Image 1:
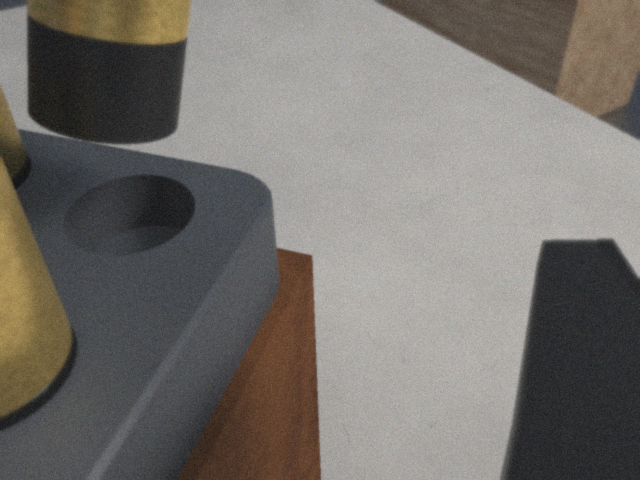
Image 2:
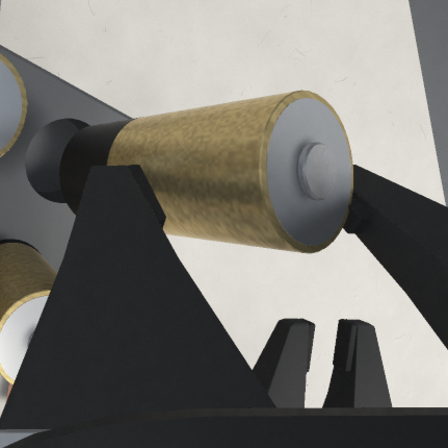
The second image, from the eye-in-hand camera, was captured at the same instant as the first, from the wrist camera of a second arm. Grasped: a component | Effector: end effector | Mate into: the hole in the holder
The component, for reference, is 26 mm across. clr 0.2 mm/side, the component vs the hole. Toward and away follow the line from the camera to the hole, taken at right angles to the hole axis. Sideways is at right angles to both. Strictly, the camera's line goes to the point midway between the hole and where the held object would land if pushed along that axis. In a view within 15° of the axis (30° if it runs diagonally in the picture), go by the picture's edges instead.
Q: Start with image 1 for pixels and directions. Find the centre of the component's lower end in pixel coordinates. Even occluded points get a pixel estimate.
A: (105, 118)

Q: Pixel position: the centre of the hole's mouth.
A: (130, 212)

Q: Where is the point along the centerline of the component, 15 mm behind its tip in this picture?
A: (109, 35)

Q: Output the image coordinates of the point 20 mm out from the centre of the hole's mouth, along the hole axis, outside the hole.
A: (107, 127)

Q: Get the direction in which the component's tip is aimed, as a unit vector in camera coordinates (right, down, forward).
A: [-0.20, 0.87, 0.46]

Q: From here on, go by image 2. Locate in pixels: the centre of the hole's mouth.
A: (66, 161)

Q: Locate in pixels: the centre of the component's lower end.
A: (99, 174)

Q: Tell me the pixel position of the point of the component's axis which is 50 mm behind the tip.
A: (312, 171)

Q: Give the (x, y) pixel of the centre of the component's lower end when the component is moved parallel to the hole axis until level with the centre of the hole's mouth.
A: (66, 161)

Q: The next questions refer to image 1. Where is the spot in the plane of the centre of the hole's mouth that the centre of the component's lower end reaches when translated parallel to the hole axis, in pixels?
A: (131, 211)

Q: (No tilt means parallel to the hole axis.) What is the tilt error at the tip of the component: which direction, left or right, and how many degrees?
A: Left, 17°

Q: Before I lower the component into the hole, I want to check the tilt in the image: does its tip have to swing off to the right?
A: Yes

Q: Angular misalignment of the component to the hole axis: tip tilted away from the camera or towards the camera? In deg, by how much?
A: towards, 7°

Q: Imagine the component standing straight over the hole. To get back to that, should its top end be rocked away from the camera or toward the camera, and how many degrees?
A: Toward the camera, 7 degrees.

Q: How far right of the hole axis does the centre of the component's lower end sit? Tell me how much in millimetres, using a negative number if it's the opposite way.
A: 0.1

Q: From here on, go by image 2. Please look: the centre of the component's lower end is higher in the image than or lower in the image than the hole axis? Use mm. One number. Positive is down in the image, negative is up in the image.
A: -0.1
